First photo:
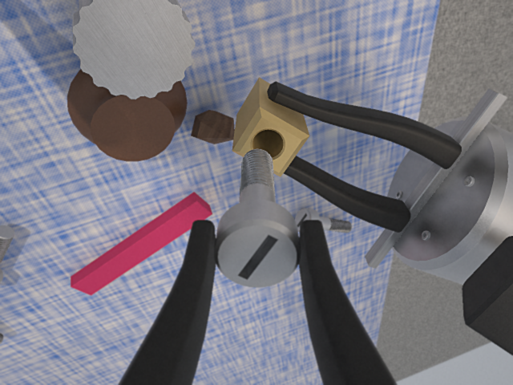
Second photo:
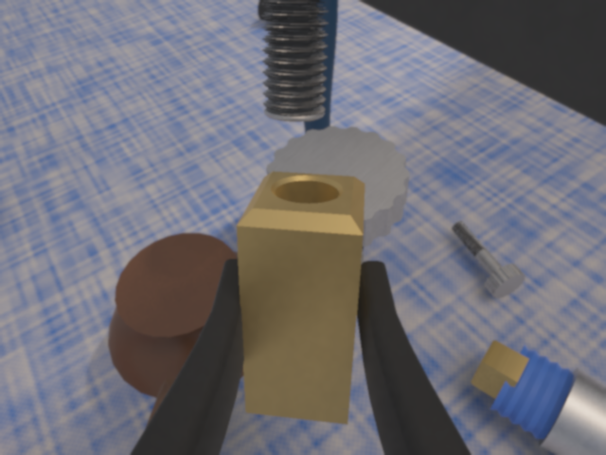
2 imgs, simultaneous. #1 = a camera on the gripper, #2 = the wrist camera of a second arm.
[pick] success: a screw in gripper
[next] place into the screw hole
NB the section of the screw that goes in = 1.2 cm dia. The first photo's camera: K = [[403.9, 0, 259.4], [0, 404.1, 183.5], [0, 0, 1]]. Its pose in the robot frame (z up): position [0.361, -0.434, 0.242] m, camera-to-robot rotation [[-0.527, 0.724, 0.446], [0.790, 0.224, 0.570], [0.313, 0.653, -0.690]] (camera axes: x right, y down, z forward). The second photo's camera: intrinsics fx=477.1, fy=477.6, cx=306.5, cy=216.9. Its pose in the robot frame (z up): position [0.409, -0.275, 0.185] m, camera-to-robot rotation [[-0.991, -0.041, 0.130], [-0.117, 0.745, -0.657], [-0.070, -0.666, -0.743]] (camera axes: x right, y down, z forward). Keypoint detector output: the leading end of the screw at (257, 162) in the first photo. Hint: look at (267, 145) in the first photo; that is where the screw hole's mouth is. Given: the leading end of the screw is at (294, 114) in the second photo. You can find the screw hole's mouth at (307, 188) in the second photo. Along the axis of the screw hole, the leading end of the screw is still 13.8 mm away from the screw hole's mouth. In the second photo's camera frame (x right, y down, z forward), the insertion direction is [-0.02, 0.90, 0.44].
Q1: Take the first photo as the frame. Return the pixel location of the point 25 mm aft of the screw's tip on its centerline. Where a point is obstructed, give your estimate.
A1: (257, 196)
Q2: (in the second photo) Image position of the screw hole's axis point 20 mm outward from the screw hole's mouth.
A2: (309, 85)
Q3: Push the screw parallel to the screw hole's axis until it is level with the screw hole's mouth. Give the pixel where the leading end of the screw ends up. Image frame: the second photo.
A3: (293, 181)
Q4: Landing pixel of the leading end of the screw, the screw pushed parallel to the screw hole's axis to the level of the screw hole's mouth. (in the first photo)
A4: (257, 147)
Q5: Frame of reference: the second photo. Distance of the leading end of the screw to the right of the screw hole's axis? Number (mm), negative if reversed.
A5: -2.8
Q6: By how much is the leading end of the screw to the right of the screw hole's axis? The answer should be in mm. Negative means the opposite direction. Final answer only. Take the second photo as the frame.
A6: -2.8
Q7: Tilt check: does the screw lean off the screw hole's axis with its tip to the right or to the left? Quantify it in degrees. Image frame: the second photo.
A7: 0°
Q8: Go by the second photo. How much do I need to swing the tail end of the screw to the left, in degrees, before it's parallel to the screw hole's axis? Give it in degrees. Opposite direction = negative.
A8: 0
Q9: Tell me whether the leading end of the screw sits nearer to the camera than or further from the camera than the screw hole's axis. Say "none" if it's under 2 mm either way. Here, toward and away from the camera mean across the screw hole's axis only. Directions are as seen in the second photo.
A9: Further
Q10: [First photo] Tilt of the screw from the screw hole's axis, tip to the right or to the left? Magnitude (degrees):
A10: 0°
